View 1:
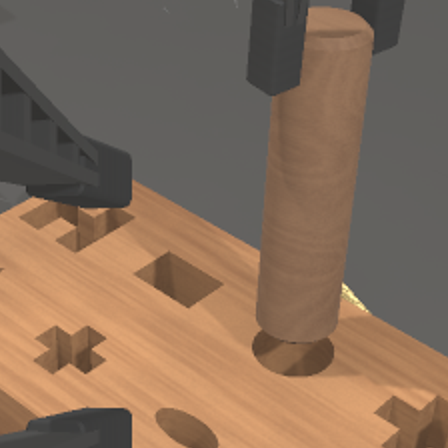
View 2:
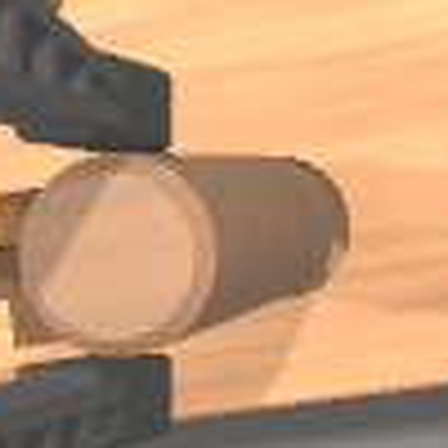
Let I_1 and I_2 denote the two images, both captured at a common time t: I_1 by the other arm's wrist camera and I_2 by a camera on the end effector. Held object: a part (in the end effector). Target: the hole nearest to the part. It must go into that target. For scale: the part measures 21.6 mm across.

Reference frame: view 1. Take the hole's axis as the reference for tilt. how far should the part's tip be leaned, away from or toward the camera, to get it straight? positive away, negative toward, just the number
+4.0°
